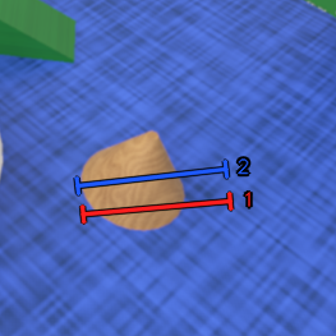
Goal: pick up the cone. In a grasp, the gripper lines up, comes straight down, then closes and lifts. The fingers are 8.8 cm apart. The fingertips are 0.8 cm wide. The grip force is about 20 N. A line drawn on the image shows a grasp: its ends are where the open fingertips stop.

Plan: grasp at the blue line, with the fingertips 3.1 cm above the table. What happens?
It slips out as the fingers close.
